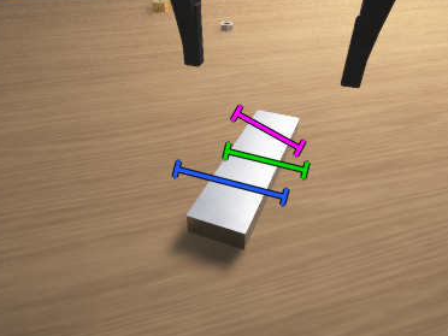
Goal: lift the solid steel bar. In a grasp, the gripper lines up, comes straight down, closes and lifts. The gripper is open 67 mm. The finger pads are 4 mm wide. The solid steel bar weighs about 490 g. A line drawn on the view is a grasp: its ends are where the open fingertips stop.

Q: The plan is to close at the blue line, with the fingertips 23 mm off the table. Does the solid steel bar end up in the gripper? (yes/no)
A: no
